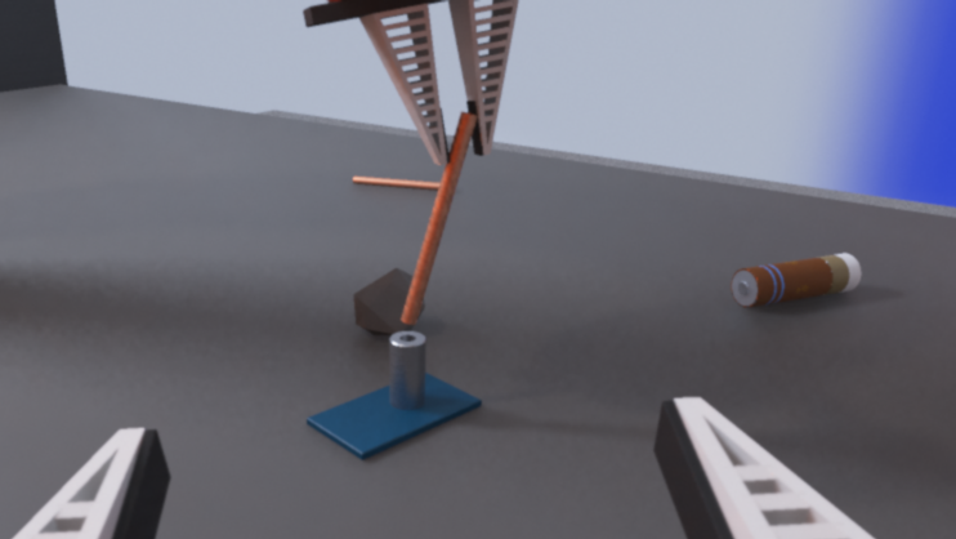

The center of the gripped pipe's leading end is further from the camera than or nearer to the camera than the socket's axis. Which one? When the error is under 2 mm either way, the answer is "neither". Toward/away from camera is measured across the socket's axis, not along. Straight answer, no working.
neither
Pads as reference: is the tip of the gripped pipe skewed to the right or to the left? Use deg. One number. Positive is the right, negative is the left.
-24.5
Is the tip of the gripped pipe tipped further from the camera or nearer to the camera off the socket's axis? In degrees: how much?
nearer, 4.2 degrees
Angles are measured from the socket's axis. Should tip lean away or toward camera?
away
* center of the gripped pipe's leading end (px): (408, 321)
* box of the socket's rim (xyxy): [399, 334, 416, 341]
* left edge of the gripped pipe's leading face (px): (401, 319)
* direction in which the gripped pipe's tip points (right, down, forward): [-0.26, 0.90, 0.35]
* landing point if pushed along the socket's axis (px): (408, 339)
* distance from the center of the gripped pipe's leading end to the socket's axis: 0.0009 m
